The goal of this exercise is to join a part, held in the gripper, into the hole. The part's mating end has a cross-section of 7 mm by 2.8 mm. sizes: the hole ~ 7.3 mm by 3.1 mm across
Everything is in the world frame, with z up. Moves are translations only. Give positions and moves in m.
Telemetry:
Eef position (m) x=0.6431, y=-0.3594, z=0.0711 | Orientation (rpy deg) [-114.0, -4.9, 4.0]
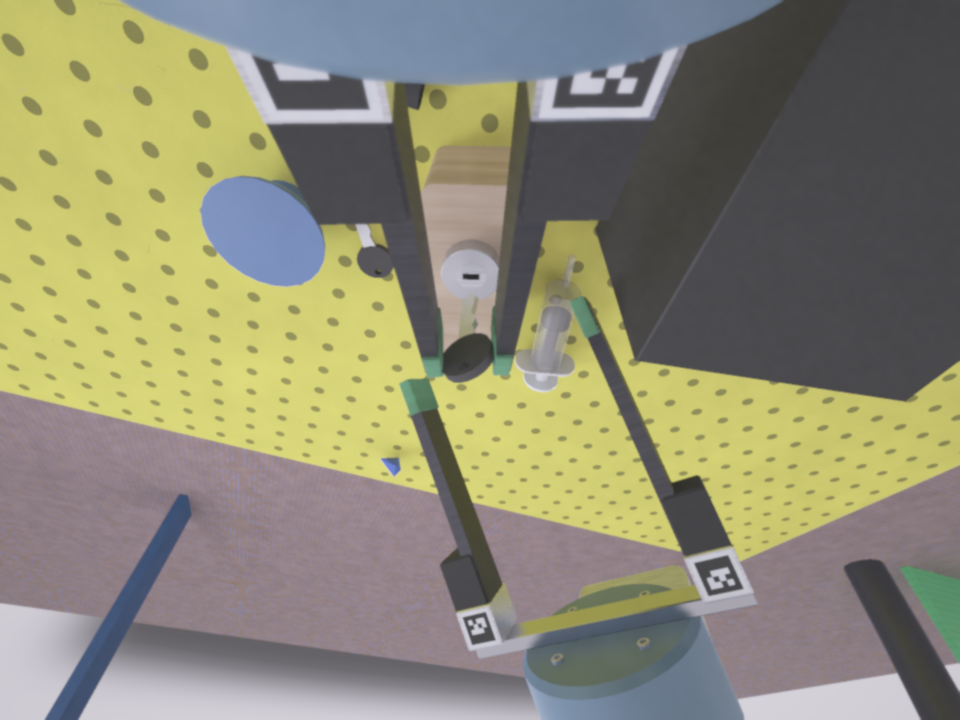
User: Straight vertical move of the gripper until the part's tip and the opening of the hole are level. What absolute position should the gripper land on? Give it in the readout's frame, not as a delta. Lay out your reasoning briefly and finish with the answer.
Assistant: Now at x=0.6431, y=-0.3594, z=0.0711
Move by x=0.0000, y=0.0000, z=-0.0111
x: 0.6431 + 0.0000 = 0.6431
y: -0.3594 + 0.0000 = -0.3594
z: 0.0711 - 0.0111 = 0.0600
=> x=0.6431, y=-0.3594, z=0.0600
